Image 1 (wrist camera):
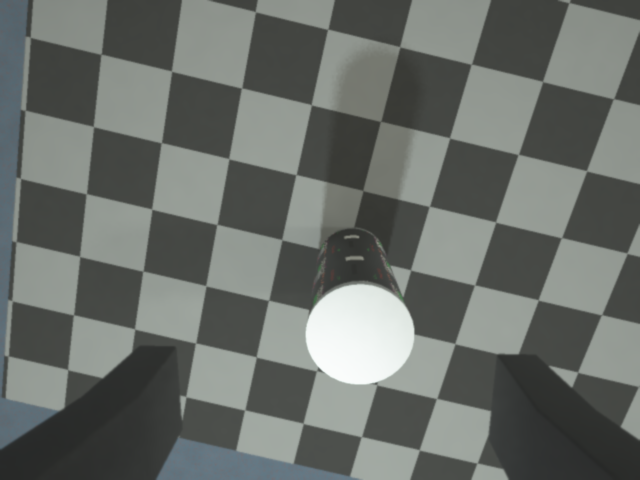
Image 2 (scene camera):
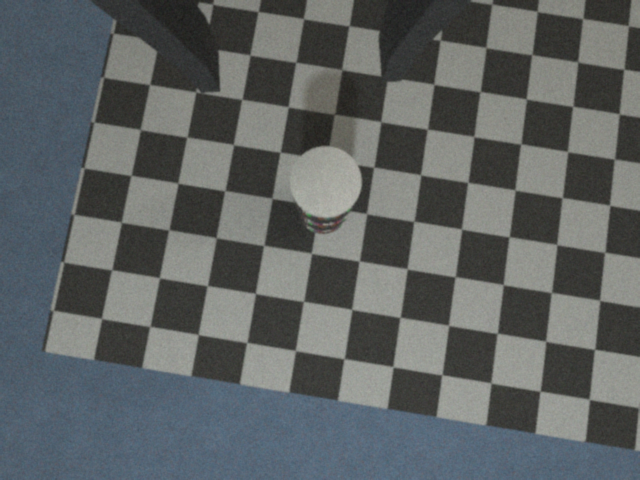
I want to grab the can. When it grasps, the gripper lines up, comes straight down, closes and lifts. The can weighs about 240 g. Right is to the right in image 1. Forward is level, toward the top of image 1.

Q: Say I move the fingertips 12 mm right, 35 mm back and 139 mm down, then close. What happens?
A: It's held firmly, and lifts cleanly.

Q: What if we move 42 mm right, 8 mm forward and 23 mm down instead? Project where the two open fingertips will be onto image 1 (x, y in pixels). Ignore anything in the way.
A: [345, 325] and [614, 330]

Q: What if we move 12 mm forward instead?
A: [176, 345] and [496, 353]
